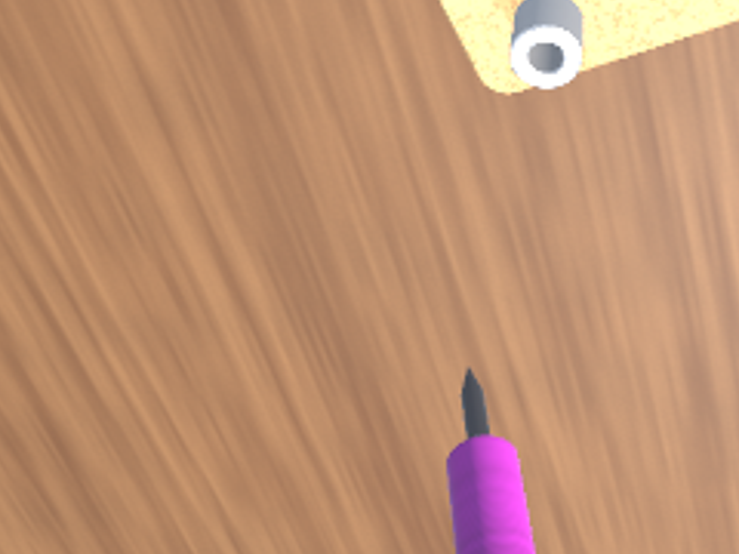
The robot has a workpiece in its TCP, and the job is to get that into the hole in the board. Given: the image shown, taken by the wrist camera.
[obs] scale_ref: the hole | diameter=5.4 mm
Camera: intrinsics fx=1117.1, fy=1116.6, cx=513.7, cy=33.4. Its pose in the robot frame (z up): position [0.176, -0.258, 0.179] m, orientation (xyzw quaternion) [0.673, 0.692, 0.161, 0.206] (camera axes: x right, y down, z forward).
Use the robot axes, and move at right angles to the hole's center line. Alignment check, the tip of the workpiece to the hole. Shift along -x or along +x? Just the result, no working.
-x
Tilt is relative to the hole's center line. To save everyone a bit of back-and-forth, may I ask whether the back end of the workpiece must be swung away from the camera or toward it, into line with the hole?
Away
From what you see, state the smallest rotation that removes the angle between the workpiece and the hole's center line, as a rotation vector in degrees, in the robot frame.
[12, 2, 0]
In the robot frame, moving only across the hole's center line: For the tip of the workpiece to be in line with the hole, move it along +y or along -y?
+y
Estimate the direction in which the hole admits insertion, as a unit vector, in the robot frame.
[0.00, 0.00, -1.00]
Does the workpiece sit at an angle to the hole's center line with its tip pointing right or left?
Left
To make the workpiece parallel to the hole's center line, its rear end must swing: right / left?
Left
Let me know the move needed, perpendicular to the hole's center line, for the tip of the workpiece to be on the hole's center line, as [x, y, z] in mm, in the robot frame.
[-34.3, 8.9, 0.0]
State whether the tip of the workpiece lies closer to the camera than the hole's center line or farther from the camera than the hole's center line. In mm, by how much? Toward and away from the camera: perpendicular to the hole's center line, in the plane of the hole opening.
35 mm farther
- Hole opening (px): (545, 58)
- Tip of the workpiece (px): (468, 368)
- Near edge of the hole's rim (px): (547, 43)
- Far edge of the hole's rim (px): (543, 73)
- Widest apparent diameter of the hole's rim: 36 px
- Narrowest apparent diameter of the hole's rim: 30 px
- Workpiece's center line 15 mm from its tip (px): (480, 451)
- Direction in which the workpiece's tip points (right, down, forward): [-0.14, -0.47, 0.87]
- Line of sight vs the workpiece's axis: 45°
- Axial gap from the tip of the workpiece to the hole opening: 30 mm
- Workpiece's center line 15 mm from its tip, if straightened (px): (456, 454)
